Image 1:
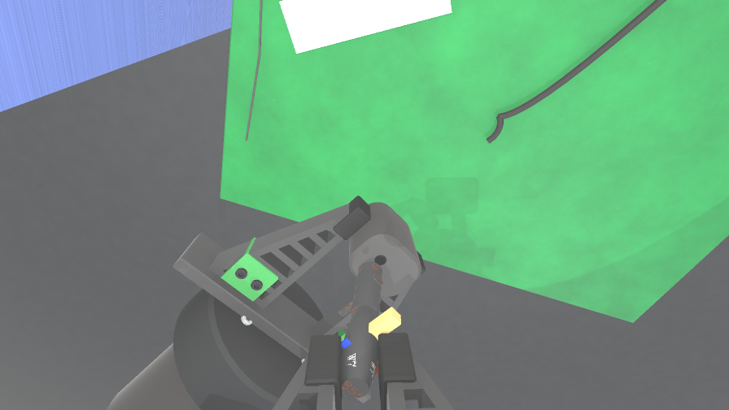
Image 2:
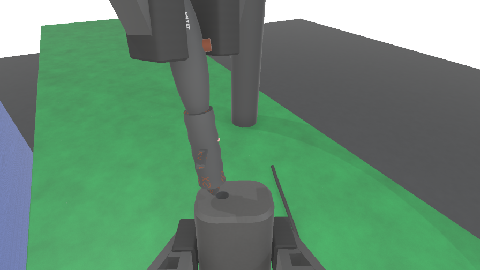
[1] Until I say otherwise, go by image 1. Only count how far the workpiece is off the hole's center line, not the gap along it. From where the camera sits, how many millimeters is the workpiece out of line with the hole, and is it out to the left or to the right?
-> 3.6 mm, to the left

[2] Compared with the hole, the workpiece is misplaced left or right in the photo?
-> Left

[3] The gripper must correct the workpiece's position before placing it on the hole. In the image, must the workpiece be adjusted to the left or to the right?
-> To the right

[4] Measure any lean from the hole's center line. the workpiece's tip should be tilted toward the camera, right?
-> yes

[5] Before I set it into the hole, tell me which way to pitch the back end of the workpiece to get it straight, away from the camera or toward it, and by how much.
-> Away from the camera by 4°

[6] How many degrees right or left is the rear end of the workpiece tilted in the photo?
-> 6° left.

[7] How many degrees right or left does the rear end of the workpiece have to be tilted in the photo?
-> 6° right.
